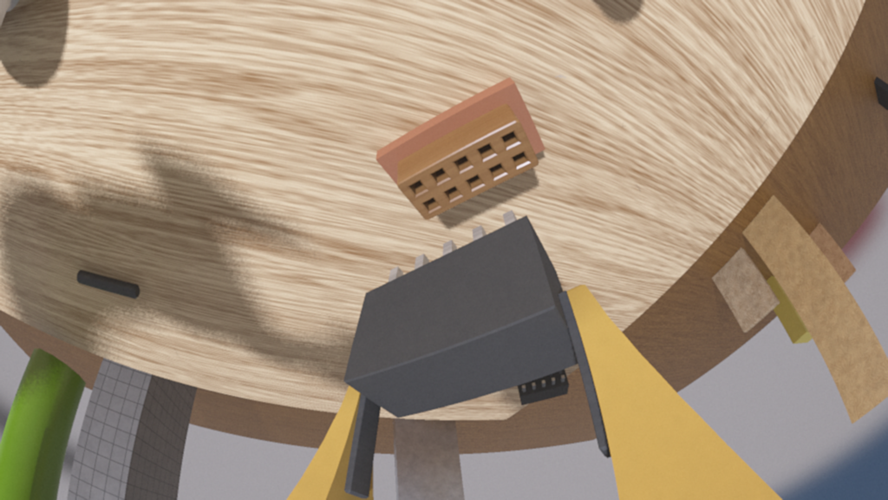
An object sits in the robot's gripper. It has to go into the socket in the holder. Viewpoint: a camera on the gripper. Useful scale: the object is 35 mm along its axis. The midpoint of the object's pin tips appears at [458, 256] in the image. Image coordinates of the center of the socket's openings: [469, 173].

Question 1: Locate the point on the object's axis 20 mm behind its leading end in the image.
[459, 316]

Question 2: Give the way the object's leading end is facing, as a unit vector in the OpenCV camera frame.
[0.02, -0.60, 0.80]

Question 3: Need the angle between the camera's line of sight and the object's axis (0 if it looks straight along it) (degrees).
38

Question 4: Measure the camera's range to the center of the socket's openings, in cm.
10.7 cm

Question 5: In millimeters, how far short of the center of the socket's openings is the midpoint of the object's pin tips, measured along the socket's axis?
30.3 mm

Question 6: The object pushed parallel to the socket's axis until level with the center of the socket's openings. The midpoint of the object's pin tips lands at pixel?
[446, 186]

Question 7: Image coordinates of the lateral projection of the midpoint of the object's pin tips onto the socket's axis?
[487, 242]

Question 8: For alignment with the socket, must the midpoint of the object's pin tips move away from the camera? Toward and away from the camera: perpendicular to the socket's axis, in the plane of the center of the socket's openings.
no

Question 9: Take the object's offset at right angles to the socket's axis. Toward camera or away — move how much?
2.7 mm toward the camera.

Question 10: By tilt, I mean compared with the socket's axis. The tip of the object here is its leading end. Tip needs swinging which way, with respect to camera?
Toward the camera.

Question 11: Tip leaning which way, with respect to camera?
Away from the camera.

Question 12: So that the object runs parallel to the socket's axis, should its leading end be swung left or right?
left

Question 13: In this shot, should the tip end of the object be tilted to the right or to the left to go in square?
It should be tilted to the left.

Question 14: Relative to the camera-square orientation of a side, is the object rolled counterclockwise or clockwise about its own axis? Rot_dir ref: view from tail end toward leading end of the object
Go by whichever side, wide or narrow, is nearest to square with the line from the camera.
counterclockwise
